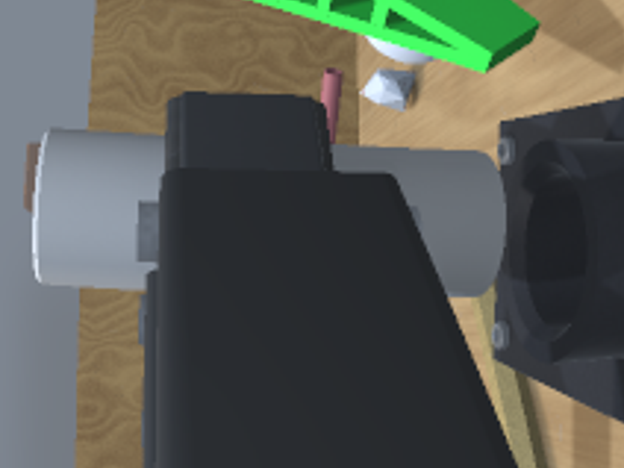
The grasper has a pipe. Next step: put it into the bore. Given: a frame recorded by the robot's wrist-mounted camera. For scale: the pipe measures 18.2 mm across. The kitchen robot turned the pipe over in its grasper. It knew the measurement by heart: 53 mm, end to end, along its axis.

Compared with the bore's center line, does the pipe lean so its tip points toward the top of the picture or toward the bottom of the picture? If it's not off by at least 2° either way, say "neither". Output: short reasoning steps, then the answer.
Tip at [476, 223]
50 mm back along its center line: [63, 207]
If it were straight, that would be at [64, 214]
The difference has a component of 7.4 px toward the top of the picture
At about 8.55 px/mm, that's 7.4 / 8.55 = 0.9 mm
Its tail end leans asin(0.9 / 50) = 1° that way, so its tip points toward the bottom of the picture
=> neither

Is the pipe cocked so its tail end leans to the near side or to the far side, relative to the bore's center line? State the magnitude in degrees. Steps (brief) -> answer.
If it were straight, the pipe would be seen about 69° from end-on
It's seen about 67° from end-on
Its tail end leans 69 - 67 = 2° to the near side, so its tip points to the far side
=> near side, 2°

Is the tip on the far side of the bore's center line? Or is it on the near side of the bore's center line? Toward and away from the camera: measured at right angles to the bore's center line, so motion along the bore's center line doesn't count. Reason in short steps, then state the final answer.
Tip at [476, 223], bore at [544, 251]
Gap along the axis ≈ 8.7 mm
Pushed straight in, it lands at [538, 223]
Its miss has a component of 6.0 px to the far side
Scale that way ≈ 3.34 px/mm
Offset = 6.0 / 3.34 = 1.8 mm
=> far side

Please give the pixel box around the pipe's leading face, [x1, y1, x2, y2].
[450, 151, 506, 296]

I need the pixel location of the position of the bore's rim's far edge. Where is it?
[514, 251]

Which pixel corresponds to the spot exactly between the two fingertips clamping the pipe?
[233, 191]

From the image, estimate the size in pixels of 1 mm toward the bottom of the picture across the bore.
8.0
